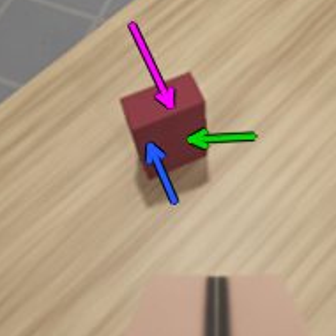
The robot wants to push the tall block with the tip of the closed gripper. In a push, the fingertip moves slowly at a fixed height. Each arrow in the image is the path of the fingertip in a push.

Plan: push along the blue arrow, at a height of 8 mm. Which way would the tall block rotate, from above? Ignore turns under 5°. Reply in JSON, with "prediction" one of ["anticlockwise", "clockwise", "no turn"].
{"prediction": "clockwise"}
